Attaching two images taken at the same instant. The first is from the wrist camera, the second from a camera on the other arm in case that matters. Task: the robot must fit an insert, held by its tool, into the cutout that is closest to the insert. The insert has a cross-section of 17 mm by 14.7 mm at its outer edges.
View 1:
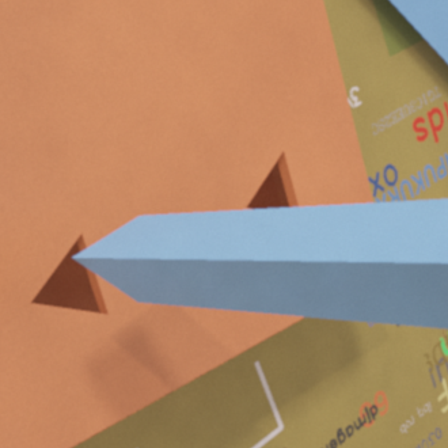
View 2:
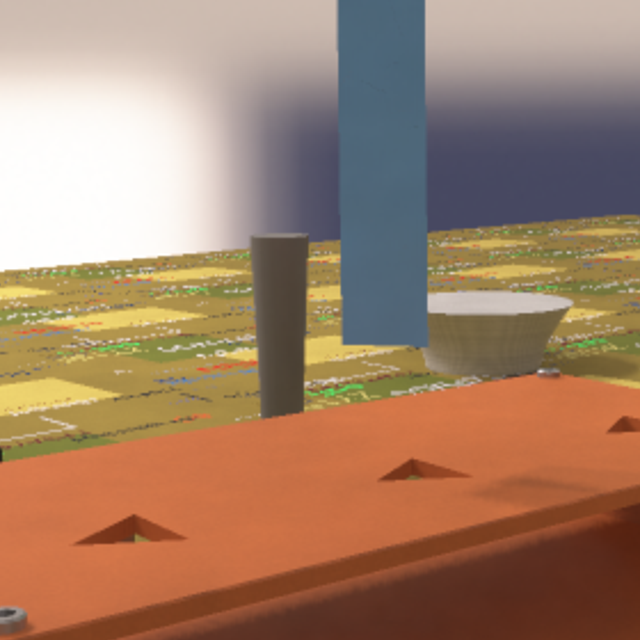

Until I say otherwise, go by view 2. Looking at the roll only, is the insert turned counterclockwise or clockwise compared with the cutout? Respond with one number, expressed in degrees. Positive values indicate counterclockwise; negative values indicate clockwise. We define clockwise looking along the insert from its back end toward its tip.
-22

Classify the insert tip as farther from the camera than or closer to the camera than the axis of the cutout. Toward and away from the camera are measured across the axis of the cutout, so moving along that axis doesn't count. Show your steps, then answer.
View 2: tip at [390, 342], cutout at [421, 471]
View 1: tip at [117, 258], cutout at [74, 283]
Let g be the gap along the axis, d the offset away from view 2's camera, and s the offset to the right in view 2
s ≈ -5.6 mm
In view 2 it looks 24.9 mm out along the axis: 0.97 g + 0.25 d = 24.9
In view 1 it looks -5.3 mm across the axis (down is positive): -0.97 d + 0.25 s = -5.3
Solving: g = 24.6 mm, d = 4.0 mm
Final answer: farther

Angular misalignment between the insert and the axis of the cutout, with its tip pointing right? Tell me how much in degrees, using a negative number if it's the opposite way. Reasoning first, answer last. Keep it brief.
Tip at [390, 342]
50 mm back along its center line: [387, 84]
If it were straight, that would be at [387, 84]
The difference has a component of 0.0 px left
At about 5.19 px/mm, that's 0.0 / 5.19 = 0.0 mm
Its back end leans asin(0.0 / 50) = 0° that way
Final answer: 0

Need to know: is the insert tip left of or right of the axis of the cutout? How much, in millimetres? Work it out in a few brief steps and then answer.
Tip at [390, 342], cutout at [421, 471]
Gap along the axis ≈ 24.6 mm
Pushed straight in, it lands at [392, 466]
Its miss has a component of 29.1 px left
Scale that way ≈ 5.15 px/mm
Offset = 29.1 / 5.15 = 5.7 mm
Final answer: left, 5.7 mm

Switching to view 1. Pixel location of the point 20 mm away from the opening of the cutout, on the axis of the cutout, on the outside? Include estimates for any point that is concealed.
[122, 286]

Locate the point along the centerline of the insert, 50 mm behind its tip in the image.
[291, 261]

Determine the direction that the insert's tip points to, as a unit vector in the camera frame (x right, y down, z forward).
[-0.60, -0.02, 0.80]

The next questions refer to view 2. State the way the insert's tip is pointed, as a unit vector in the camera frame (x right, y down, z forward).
[0.01, 1.00, 0.06]

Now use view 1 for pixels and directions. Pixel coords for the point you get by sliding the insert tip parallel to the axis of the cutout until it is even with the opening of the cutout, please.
[57, 257]

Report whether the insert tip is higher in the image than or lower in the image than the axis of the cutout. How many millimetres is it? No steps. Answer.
higher, 5.4 mm

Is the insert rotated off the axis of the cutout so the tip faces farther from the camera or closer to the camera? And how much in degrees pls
0°
